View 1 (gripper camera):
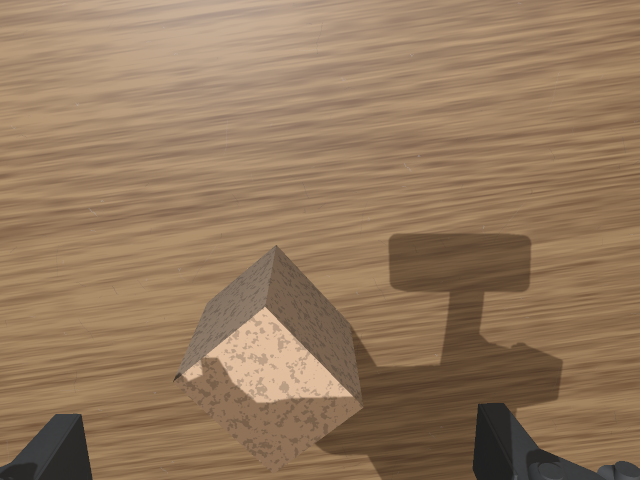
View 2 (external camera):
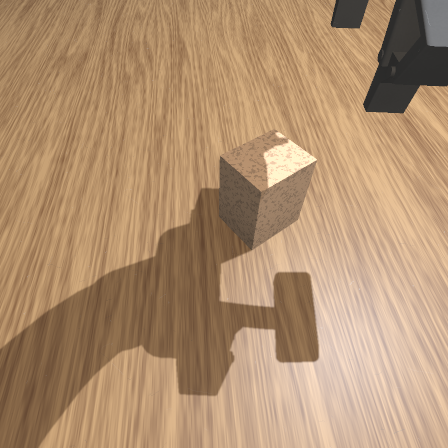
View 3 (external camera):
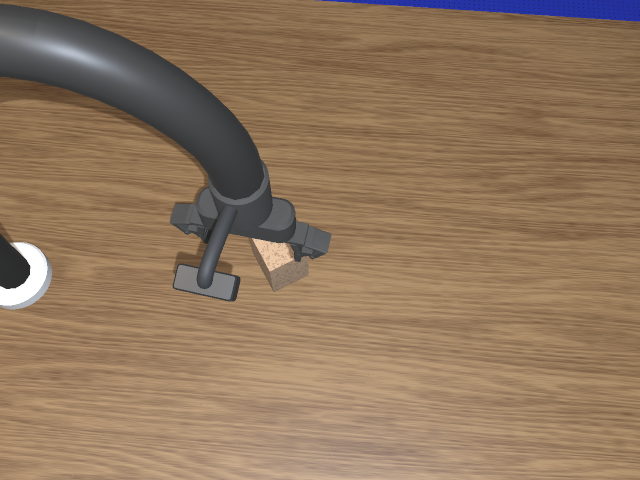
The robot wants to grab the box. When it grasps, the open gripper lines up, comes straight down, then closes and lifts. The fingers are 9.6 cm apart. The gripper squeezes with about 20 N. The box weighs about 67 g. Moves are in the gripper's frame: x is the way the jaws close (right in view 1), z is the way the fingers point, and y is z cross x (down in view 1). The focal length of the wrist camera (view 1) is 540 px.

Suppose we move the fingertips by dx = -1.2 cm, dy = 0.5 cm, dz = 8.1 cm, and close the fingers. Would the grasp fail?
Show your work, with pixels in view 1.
Open fingertips: (138, 321) and (382, 316)
Their height above the table: 8.8 cm
Way in: clear.
Between the pads: nothing. They close 0.7 cm short of it.
Answer: Yes.

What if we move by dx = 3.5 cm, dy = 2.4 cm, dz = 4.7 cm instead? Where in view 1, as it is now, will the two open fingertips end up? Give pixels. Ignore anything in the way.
(254, 410) and (531, 403)

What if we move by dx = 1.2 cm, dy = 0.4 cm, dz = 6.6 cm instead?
(191, 335) and (452, 329)

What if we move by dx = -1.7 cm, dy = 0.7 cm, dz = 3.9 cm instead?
(84, 385) and (385, 377)

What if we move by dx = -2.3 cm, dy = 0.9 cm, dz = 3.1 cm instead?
(55, 406) and (368, 399)

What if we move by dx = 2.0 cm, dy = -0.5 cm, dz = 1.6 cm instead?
(181, 391) and (530, 382)

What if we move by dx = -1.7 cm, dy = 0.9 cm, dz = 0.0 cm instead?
(25, 479) and (406, 469)

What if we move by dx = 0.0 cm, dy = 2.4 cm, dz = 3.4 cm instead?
(139, 438) and (438, 430)
